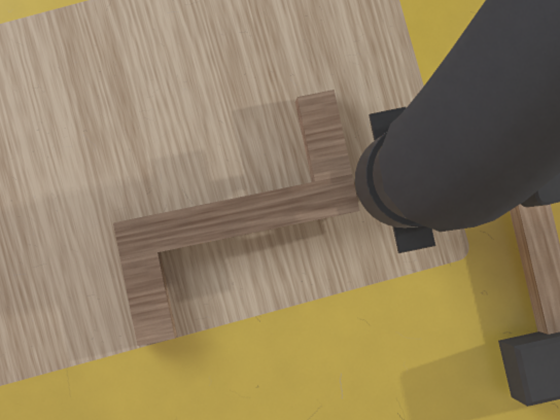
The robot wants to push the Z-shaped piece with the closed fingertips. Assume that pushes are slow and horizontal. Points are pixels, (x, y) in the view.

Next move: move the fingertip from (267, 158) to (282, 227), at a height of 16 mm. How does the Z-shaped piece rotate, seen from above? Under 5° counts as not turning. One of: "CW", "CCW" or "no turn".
CW
